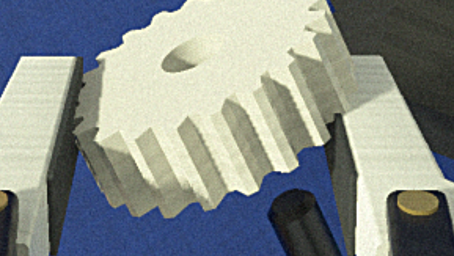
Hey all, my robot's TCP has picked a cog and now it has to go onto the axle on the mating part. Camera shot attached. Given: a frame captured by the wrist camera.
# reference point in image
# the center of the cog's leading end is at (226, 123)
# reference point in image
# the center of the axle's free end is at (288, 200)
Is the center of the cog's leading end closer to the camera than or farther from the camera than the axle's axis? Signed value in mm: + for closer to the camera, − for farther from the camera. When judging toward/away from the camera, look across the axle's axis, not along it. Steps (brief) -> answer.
Leading end at (226, 123), axle at (288, 200)
Gap along the axis ≈ 14.6 mm
Pushed straight on, it lands at (265, 203)
Its miss has a component of 7.7 px farther from the camera
Scale that way ≈ 3.59 px/mm
Offset = 7.7 / 3.59 = 2.1 mm
=> -2.1
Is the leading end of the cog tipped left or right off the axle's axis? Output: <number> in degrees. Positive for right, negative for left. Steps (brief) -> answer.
Leading end at (226, 123)
10 mm back along its center line: (199, 67)
If it were straight, that would be at (199, 66)
The difference has a component of 0.3 px left
At about 6.86 px/mm, that's 0.3 / 6.86 = 0.0 mm
Its back end leans asin(0.0 / 10) = 0° that way
=> 0
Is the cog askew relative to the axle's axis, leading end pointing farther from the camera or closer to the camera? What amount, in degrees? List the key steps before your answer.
Leading end at (226, 123)
10 mm back along its center line: (199, 67)
If it were straight, that would be at (199, 66)
The difference has a component of 0.1 px closer to the camera
At about 2.77 px/mm, that's 0.1 / 2.77 = 0.0 mm
Its back end leans asin(0.0 / 10) = 0° that way
=> 0°
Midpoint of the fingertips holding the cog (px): (201, 89)
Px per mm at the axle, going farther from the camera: 3.6
